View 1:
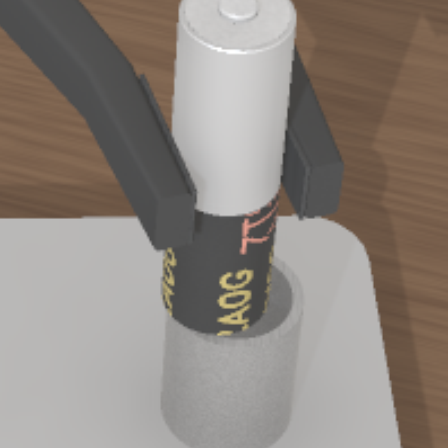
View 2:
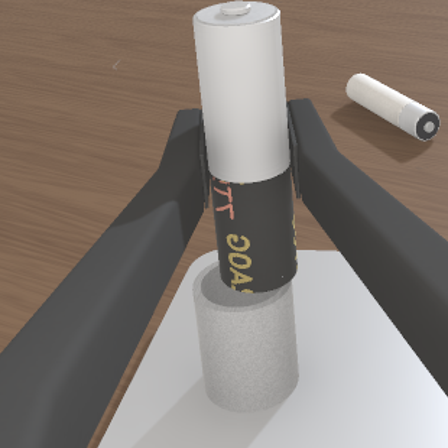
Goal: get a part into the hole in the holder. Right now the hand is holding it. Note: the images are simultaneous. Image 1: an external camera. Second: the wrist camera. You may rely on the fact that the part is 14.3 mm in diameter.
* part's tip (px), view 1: (215, 295)
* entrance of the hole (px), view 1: (235, 295)
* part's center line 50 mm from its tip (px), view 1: (237, 11)
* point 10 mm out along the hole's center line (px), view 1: (240, 242)
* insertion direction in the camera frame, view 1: [-0.04, 0.82, 0.57]
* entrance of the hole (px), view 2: (242, 281)
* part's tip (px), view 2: (259, 271)
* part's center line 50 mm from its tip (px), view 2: (236, 12)
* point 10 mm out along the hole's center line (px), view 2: (237, 234)
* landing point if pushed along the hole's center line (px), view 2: (259, 278)
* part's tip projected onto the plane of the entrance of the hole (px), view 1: (214, 303)
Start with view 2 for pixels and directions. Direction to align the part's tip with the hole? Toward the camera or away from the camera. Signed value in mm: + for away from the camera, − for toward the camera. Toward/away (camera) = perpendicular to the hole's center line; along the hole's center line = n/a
-0.5
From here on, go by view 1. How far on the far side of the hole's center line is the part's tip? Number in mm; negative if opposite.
-1.8
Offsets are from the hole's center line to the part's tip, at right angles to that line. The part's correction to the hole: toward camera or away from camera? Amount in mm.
Away from camera, 1.8 mm.
